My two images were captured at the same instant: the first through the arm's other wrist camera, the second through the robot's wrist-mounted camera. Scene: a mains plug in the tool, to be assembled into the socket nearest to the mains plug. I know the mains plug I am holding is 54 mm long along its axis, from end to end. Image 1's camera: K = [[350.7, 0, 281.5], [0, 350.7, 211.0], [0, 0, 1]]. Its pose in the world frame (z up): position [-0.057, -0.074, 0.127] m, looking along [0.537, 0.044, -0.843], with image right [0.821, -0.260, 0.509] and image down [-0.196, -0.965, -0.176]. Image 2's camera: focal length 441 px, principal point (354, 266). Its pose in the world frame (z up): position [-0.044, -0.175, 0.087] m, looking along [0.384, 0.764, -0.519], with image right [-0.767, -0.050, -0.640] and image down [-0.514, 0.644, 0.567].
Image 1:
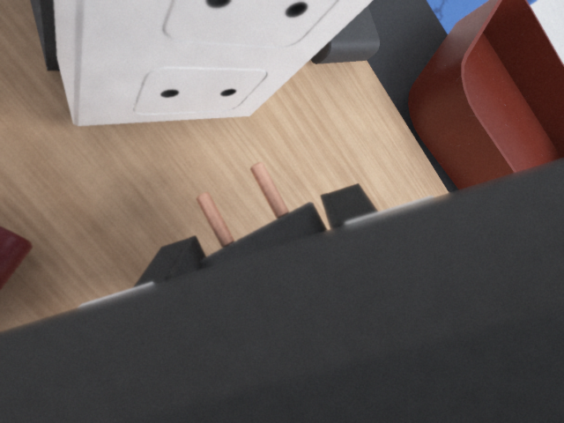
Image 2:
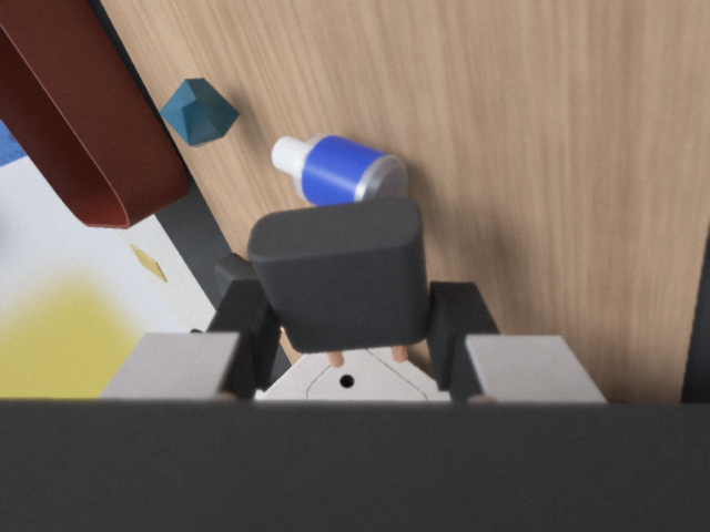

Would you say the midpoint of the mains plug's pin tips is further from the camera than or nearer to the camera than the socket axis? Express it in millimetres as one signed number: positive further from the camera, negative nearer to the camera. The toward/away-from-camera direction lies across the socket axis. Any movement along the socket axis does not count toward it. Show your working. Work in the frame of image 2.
Image 2: tip at (368, 360), socket at (367, 397)
Image 1: tip at (228, 179), socket at (200, 93)
Let g be the gap along the axis, d the offset away from image 2's camera, and s the offset to the right in image 2
s ≈ -1.6 mm
In image 2 it looks 10.7 mm out along the axis: 0.4 g + 0.91 d + 0.01 s = 10.7
In image 1 it looks 25.6 mm out along the axis: 0.92 g + 0.4 d + 0.04 s = 25.6
Solving: g = 28.2 mm, d = -0.6 mm
=> -0.6
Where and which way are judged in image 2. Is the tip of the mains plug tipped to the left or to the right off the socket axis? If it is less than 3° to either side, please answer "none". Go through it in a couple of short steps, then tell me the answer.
Tip at (368, 360)
50 mm back along its center line: (335, 237)
If it were straight, that would be at (385, 248)
The difference has a component of 52.1 px to the left
At about 4.58 px/mm, that's 52.1 / 4.58 = 11.4 mm
Its tail end leans asin(11.4 / 50) = 13° that way, so its tip points to the right
=> Right
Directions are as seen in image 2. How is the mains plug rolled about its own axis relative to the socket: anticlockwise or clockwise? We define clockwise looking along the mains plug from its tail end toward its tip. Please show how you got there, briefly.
Across its tip, its midline runs from (331, 363) to (407, 357)
Matched to the socket, that would run from (340, 342) to (400, 379)
So it's rolled about 40° anticlockwise
=> Anticlockwise
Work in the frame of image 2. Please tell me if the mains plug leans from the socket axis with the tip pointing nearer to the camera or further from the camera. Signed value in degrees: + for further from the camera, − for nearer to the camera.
-2
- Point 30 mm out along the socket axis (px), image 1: (225, 186)
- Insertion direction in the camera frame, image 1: [-0.26, -0.96, 0.04]
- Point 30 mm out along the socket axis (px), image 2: (374, 356)
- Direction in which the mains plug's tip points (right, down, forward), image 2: [0.17, 0.69, 0.70]
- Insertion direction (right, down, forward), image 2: [-0.05, 0.64, 0.76]
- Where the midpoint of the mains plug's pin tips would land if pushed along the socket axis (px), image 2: (362, 399)
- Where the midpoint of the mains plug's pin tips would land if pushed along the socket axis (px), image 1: (205, 90)
